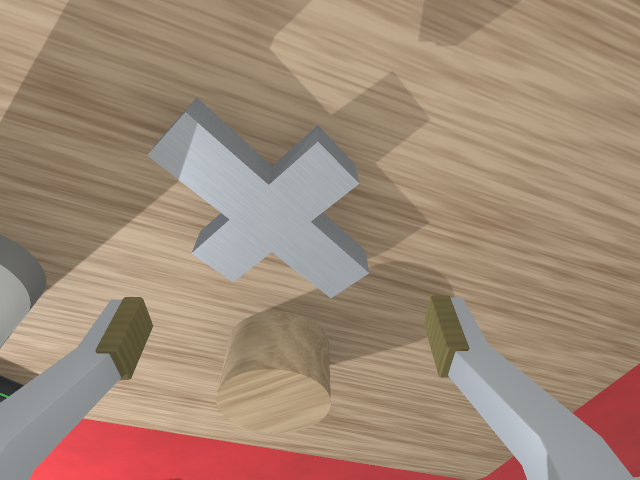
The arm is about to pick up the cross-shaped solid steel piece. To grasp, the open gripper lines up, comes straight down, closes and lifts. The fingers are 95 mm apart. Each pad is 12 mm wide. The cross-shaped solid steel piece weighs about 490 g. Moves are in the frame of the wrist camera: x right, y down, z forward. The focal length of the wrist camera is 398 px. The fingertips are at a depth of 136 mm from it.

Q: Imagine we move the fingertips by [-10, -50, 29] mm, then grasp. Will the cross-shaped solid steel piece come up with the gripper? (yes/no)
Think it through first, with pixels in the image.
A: Open fingertips: [154, 179] and [384, 178]
Their height above the table: 9 mm
Way in: clear.
The fingers overlap it by 8 mm from their tips.
Width at the pads: 72 mm
Once gripped, the pads press on it about 15° from head-on.
Weight: about 490 g
Center of mass: [272, 210], 16 mm horizontally from the middle of where it's gripped
The pads can hold that.
Answer: yes

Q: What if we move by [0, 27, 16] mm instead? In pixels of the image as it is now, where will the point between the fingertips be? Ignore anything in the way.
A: [291, 374]
